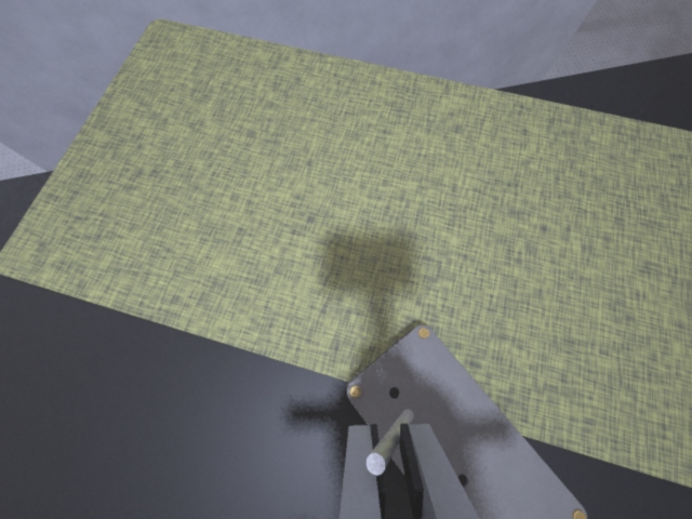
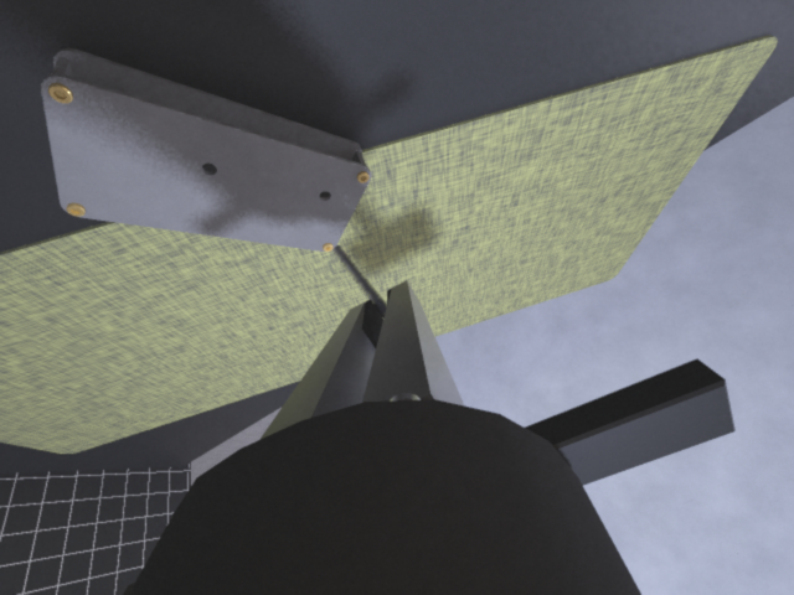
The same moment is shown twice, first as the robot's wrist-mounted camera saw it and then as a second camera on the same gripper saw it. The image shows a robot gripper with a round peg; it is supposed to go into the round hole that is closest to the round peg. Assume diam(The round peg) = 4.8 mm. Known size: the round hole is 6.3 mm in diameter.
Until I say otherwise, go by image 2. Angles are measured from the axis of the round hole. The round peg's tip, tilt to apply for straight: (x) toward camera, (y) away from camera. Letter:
x
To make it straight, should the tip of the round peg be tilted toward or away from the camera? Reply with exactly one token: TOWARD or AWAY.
TOWARD
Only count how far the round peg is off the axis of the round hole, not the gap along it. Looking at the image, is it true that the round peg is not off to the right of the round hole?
Yes
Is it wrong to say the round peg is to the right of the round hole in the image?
Yes
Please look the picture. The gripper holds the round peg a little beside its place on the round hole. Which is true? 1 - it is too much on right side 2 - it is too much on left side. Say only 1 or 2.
2
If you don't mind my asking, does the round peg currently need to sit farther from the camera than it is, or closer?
farther
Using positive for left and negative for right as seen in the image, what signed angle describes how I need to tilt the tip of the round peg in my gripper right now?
-16°
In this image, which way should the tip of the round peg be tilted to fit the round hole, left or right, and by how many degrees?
Right, 16 degrees
